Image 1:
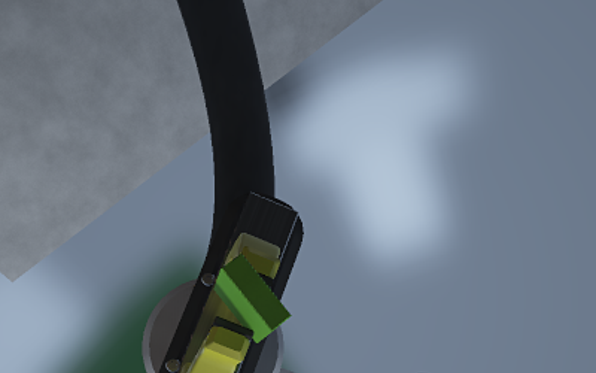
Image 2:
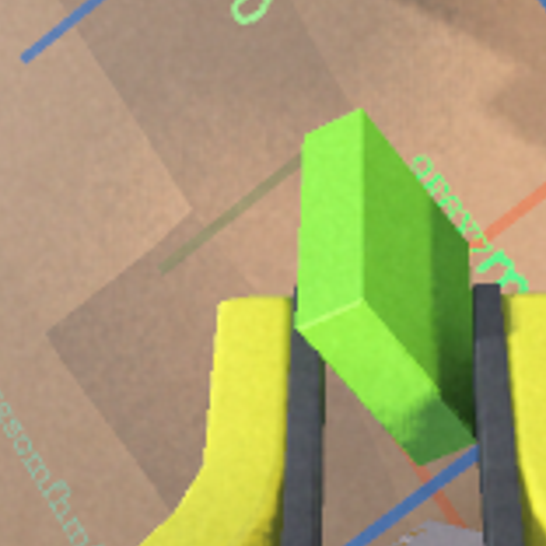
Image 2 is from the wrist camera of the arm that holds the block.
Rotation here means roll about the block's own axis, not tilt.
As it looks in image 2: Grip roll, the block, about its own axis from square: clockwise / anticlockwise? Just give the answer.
anticlockwise
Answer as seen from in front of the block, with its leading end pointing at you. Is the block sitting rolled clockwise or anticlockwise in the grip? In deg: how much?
clockwise, 30°
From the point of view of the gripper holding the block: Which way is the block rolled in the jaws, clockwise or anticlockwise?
anticlockwise
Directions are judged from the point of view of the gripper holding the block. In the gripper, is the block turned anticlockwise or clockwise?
anticlockwise
